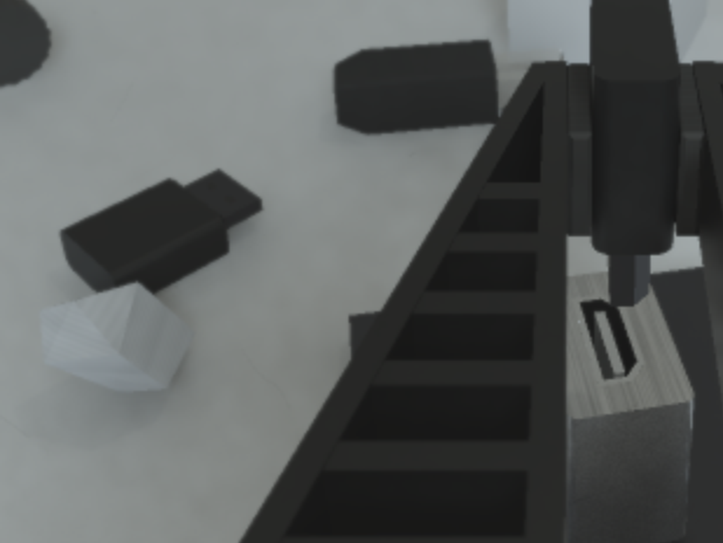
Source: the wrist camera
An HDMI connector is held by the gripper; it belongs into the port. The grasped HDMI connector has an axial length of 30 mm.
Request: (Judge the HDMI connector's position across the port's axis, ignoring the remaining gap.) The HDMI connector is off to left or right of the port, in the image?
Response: Right
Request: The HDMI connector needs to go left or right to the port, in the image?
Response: Left
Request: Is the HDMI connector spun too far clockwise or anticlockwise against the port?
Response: clockwise
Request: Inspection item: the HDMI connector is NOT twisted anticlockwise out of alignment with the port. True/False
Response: True
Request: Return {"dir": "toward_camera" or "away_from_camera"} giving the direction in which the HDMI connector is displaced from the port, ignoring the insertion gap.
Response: {"dir": "toward_camera"}
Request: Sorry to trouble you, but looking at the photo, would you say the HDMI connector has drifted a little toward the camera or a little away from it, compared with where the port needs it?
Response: toward
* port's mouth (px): (609, 336)
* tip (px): (627, 265)
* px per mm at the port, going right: 7.7
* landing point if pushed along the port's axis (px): (623, 391)
